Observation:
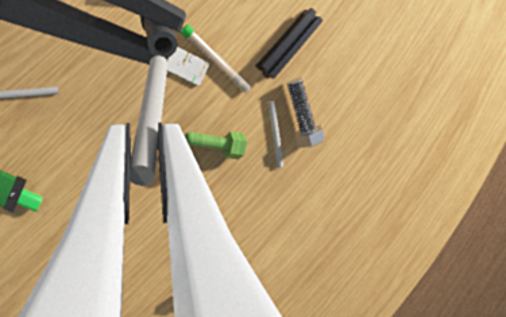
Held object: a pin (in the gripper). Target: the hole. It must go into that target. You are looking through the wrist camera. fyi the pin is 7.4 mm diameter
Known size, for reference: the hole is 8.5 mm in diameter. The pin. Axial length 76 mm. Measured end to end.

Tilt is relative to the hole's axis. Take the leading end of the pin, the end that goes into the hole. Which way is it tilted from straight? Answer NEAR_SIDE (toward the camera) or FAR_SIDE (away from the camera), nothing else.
FAR_SIDE
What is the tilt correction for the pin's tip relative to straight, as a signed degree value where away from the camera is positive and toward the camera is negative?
-2.4°
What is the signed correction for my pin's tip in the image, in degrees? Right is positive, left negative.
-8.9°
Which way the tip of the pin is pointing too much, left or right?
It points too much to the right.
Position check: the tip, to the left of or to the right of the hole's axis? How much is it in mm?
4.1 mm left
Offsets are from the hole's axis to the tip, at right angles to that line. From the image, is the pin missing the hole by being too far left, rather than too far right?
Yes
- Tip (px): [158, 64]
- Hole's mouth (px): [163, 45]
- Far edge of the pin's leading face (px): [160, 71]
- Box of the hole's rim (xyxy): [154, 36, 172, 53]
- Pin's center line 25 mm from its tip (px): [154, 91]
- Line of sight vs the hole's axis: 23.1°
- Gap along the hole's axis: 19.8 mm
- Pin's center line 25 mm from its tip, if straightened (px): [165, 91]
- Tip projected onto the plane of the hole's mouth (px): [154, 46]
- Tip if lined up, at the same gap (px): [168, 63]
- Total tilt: 9.2°
